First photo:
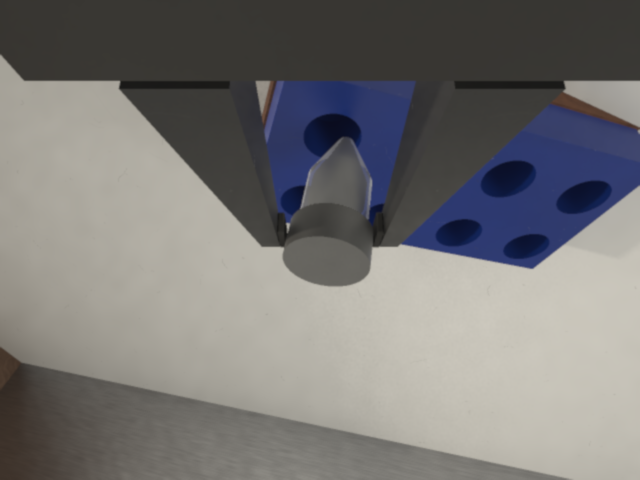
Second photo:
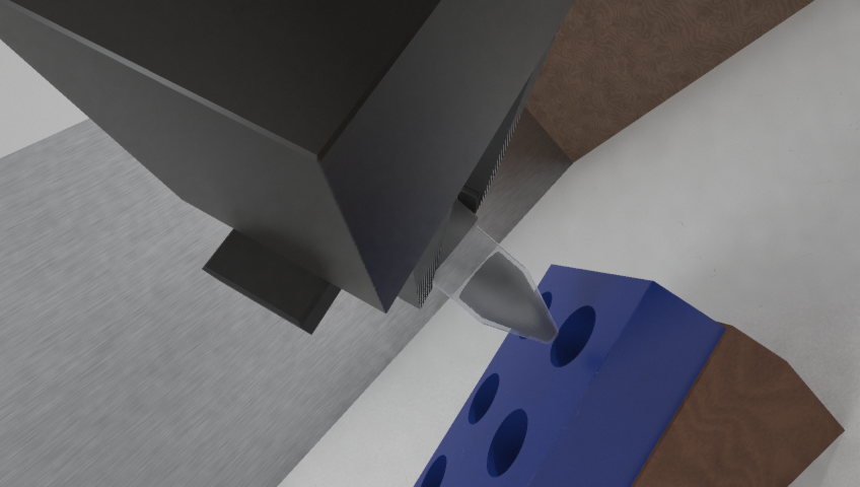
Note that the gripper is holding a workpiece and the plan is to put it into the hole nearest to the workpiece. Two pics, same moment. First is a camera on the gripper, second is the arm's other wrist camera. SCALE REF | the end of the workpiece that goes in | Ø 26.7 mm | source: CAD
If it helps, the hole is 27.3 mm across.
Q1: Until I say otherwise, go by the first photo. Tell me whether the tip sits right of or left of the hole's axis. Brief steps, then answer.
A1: Tip at (346, 143), hole at (332, 137)
Gap along the axis ≈ 8.7 mm
Pushed straight in, it lands at (345, 130)
Its miss has a component of 13.4 px right
Scale that way ≈ 2.16 px/mm
Offset = 13.4 / 2.16 = 6.2 mm
=> Right
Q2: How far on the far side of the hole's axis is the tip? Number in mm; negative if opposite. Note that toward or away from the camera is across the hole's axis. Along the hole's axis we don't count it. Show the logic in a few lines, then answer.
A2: The first photo: tip at (346, 143), hole at (332, 137)
The second photo: tip at (552, 337), hole at (571, 335)
Let g be the gap along the axis, d the offset away from the first photo's camera, and s the offset to the right in the first photo
s ≈ 6.2 mm
In the first photo it looks 2.6 mm out along the axis: 0.65 g + 0.76 d - 0.02 s = 2.6
In the second photo it looks 5.5 mm out along the axis: 0.91 g + 0.38 d - 0.15 s = 5.5
Solving: g = 8.7 mm, d = -3.8 mm
=> -3.8
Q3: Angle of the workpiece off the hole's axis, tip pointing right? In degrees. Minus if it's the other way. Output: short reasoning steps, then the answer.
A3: Tip at (346, 143)
50 mm back along its center line: (331, 230)
If it were straight, that would be at (350, 231)
The difference has a component of 19.3 px left
At about 2.63 px/mm, that's 19.3 / 2.63 = 7.3 mm
Its rear end leans asin(7.3 / 50) = 8° that way, so its tip points right
=> +8
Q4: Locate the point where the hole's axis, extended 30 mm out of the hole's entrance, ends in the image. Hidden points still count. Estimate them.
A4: (333, 184)
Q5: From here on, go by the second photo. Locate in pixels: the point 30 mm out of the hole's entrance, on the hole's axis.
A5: (507, 295)
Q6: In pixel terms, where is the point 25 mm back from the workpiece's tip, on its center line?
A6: (501, 294)
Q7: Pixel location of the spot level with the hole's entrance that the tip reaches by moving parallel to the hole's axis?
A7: (571, 349)
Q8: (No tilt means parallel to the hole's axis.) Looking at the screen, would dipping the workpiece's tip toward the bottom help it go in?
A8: No
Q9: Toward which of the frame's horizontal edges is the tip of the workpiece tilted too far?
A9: Toward the bottom edge
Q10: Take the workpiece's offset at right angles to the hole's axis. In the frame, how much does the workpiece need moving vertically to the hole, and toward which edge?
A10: 4.3 mm, toward the top edge
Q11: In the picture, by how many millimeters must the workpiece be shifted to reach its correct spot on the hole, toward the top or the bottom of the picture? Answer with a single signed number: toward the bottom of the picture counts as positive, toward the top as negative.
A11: -4.3 mm
